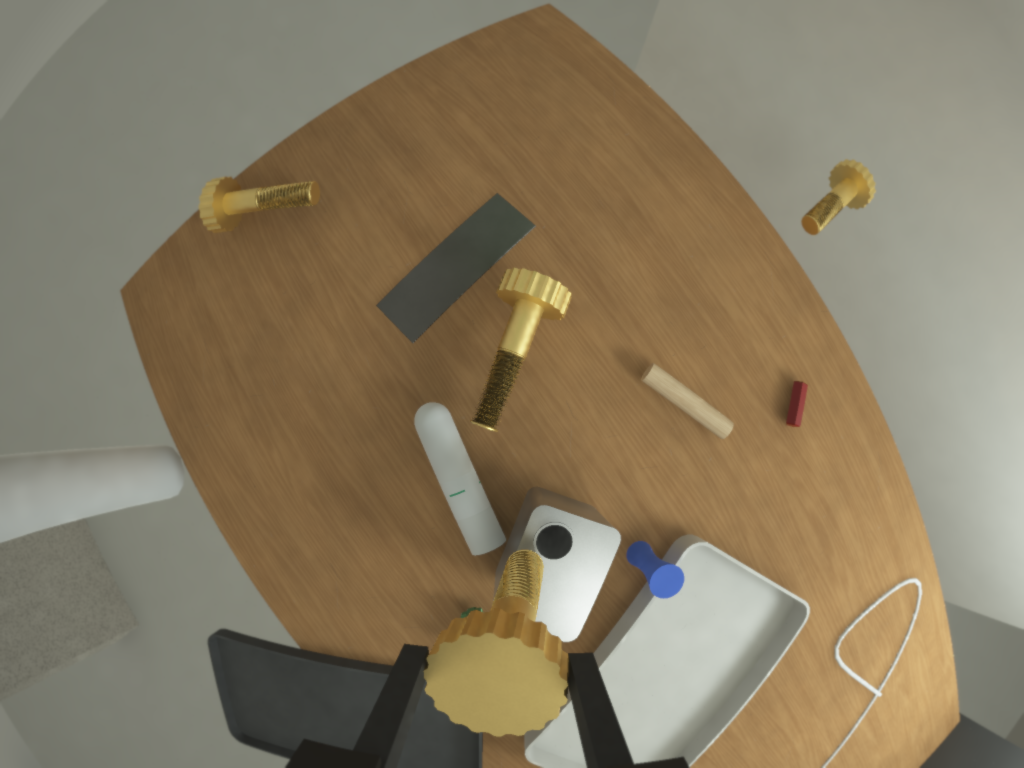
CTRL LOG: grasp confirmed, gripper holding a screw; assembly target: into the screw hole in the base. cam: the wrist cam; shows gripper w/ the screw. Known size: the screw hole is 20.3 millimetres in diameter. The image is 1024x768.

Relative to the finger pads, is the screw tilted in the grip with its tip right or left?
Right
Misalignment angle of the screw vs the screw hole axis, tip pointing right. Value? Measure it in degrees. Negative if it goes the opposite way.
9
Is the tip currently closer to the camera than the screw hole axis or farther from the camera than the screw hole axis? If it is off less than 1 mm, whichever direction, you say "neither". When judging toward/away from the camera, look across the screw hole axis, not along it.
Farther
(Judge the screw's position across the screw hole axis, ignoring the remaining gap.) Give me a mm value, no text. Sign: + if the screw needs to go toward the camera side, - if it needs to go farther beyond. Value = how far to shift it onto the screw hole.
5.7
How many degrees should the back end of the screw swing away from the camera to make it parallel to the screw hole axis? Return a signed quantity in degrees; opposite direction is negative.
-5
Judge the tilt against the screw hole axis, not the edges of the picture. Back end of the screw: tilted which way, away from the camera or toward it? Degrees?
Away from the camera, 5°
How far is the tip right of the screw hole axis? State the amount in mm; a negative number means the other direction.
-18.0
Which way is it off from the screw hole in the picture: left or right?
Left
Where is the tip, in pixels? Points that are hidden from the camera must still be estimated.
(525,565)
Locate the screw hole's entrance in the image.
(554,542)
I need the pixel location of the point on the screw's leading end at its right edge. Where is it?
(542,562)
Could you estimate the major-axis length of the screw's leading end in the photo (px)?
34
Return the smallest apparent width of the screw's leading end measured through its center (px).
30
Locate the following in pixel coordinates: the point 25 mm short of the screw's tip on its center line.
(520,587)
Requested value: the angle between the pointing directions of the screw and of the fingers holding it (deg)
10
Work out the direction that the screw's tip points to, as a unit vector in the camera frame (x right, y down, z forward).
[0.13, -0.03, 0.99]
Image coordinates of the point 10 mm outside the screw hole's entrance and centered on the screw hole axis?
(556,547)
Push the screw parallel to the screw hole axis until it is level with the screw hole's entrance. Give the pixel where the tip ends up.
(524,559)
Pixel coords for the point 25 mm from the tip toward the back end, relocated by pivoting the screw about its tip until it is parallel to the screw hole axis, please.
(527,581)
